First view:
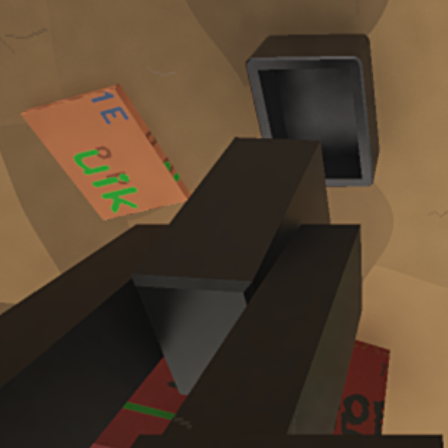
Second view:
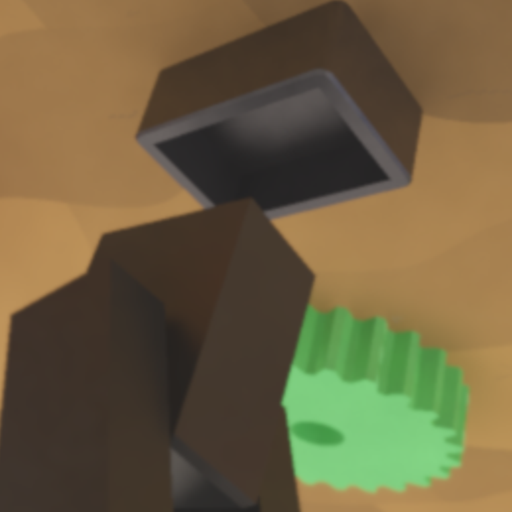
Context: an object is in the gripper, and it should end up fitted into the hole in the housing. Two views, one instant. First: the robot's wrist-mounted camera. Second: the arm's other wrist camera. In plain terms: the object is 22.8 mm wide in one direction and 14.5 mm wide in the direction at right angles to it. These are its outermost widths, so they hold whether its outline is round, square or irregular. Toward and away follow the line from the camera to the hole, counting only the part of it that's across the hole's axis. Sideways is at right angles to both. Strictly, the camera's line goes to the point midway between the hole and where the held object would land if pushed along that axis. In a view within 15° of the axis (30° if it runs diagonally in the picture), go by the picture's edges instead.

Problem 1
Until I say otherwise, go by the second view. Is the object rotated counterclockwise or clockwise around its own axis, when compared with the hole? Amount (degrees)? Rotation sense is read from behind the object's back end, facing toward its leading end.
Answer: Clockwise, 2°
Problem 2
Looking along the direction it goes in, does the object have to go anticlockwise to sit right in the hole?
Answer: Yes
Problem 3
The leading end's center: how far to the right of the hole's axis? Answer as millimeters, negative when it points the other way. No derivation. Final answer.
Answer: -4.4
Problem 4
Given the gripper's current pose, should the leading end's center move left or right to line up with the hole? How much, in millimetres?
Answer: Right, 4.4 mm
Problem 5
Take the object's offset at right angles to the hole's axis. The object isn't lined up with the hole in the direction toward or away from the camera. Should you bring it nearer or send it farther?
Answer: Nearer
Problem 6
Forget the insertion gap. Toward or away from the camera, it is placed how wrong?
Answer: Too far away from the camera
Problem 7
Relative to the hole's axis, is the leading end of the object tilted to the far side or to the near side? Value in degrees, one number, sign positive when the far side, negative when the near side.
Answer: +2
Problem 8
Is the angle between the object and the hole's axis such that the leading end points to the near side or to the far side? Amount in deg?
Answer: Far side, 2°
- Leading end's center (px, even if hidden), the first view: (288,189)
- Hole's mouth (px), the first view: (313,127)
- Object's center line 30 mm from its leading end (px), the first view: (212,340)
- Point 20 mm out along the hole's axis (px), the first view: (285,191)
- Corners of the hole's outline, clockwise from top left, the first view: (257,69), (349,68), (362,179), (280,180)
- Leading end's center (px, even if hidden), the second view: (208,248)
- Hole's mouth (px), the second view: (269,161)
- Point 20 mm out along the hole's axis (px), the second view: (234,292)
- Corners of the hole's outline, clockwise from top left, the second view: (152,144), (318,87), (391,179), (229,221)
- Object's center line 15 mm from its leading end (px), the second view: (172,351)
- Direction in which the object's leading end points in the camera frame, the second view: [0.28, -0.79, 0.54]
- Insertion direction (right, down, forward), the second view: [0.24, -0.82, 0.51]
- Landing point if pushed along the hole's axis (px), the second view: (233,160)
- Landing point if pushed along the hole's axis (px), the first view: (307,146)
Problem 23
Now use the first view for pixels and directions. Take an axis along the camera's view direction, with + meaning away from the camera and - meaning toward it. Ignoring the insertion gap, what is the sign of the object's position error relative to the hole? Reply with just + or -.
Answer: +
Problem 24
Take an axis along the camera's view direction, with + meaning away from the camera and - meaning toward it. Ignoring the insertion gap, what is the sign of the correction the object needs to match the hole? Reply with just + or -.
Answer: -
